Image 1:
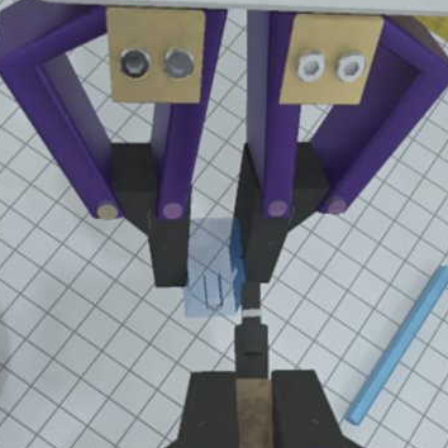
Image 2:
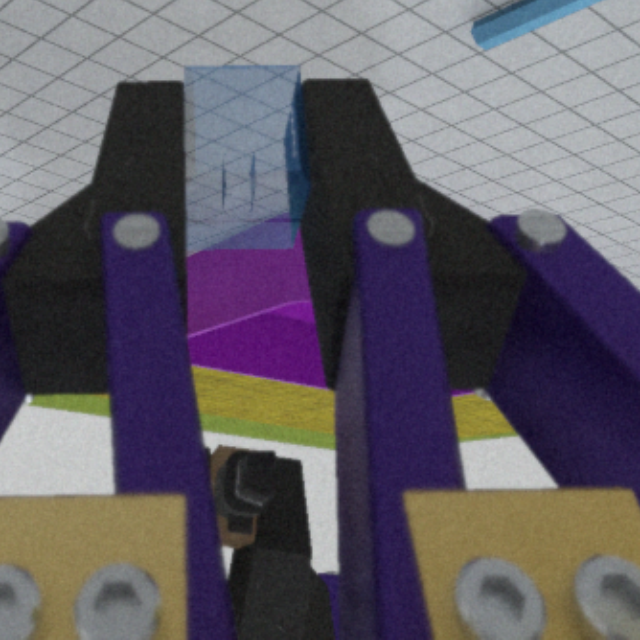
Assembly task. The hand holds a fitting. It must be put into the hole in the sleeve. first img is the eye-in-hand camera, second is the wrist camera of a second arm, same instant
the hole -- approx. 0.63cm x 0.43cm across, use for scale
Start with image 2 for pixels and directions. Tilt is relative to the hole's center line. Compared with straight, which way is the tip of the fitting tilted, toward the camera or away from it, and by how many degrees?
Away from the camera, 2°
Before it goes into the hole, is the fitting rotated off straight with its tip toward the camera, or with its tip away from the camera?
It's rotated with its tip away from the camera.
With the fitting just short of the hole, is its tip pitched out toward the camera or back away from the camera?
Back away from the camera
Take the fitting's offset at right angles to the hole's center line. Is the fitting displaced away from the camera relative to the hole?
No
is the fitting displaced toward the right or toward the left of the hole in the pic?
toward the right
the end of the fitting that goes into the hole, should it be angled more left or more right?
left
